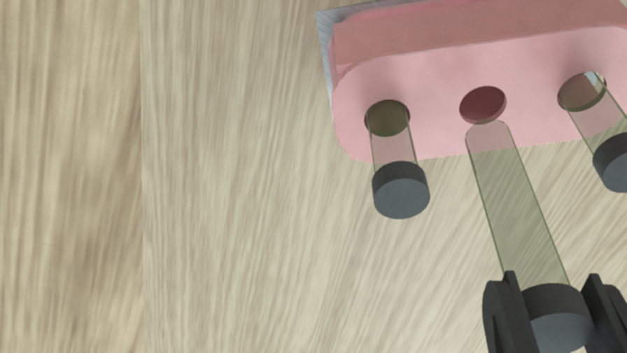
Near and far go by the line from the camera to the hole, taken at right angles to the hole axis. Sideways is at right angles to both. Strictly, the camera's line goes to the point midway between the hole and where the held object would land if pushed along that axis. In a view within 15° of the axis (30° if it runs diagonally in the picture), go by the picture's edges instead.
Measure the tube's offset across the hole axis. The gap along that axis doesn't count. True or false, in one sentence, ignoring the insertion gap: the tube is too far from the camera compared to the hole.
False, it is not too far from the camera.
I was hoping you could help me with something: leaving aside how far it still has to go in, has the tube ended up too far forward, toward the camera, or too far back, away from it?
forward
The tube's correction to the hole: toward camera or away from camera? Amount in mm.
Away from camera, 3.6 mm.
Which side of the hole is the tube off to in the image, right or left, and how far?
Left, 2.1 mm
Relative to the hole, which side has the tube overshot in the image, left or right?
Left
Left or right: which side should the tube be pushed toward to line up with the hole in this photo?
right
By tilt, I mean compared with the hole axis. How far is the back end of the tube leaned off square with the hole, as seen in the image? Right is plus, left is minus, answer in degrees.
-2°
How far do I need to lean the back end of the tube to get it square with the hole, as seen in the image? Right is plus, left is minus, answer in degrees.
2°
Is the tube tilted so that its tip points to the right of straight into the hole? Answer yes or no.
yes
